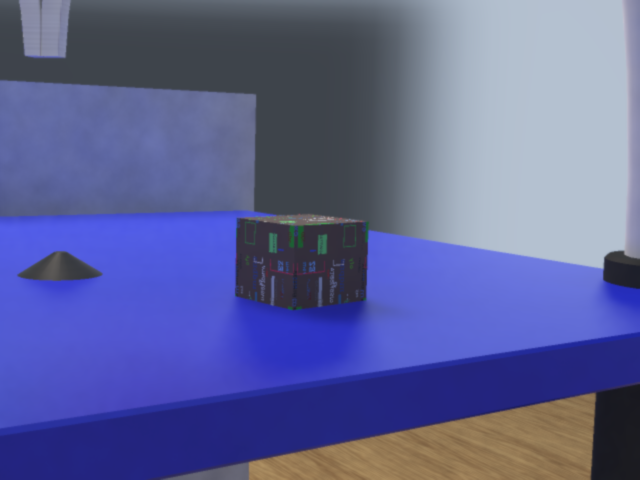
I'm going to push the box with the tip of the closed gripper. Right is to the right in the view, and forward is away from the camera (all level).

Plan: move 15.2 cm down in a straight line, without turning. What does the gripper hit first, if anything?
The table
